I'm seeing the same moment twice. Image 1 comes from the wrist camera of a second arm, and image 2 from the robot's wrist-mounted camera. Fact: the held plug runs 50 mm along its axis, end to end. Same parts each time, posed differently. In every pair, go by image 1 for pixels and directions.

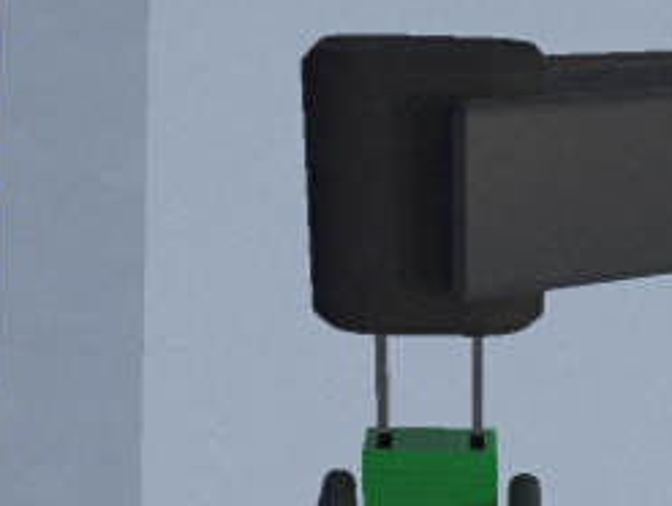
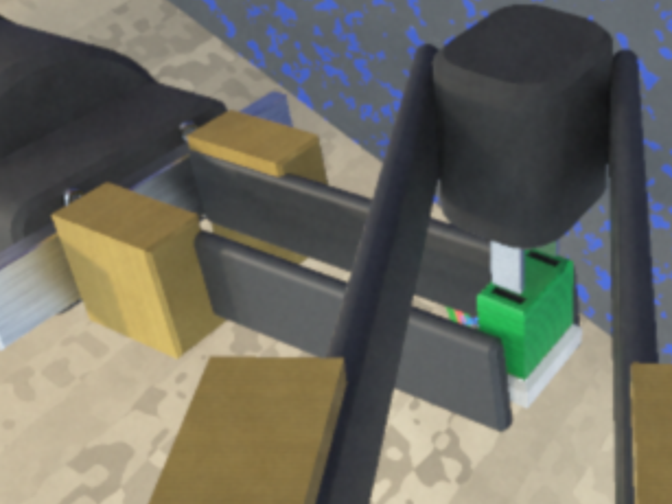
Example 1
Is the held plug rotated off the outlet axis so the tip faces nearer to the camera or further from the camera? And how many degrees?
0.1° nearer
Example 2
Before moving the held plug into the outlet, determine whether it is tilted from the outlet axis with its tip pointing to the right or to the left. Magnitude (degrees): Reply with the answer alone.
0.1° right
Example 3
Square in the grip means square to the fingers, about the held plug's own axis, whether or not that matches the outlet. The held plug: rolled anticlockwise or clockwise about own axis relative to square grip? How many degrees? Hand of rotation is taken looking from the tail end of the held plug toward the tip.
29.1° clockwise
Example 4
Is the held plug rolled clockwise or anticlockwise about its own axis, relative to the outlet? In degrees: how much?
0.0°
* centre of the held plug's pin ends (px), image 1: (430, 426)
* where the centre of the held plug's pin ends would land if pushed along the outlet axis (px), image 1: (430, 440)

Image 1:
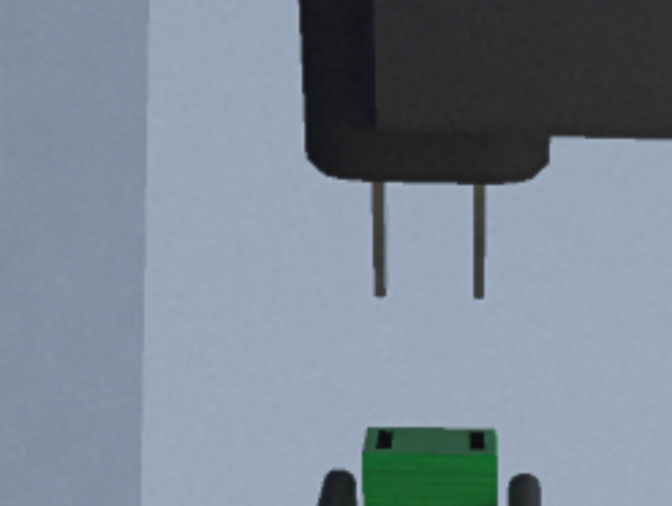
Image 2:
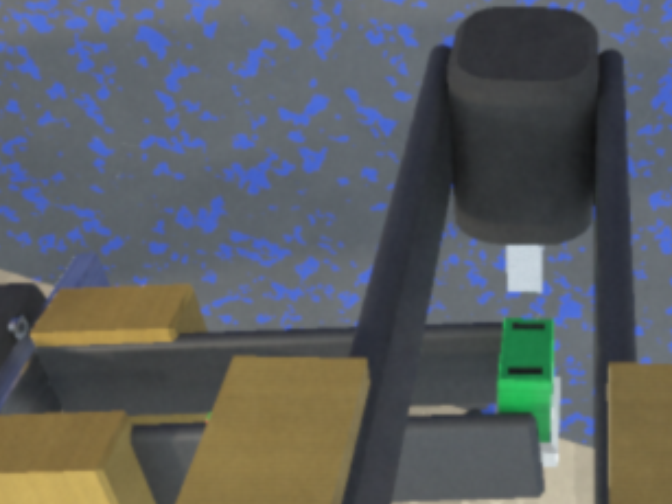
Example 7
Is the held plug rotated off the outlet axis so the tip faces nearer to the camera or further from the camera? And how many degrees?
0.0°
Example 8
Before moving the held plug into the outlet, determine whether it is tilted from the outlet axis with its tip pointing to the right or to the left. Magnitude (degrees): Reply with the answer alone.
0.0°
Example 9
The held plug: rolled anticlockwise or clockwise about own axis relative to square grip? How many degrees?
0.0°
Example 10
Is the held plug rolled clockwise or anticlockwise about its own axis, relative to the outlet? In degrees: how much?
0.0°
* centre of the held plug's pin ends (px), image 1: (430, 292)
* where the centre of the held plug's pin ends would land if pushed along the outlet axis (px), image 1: (431, 440)
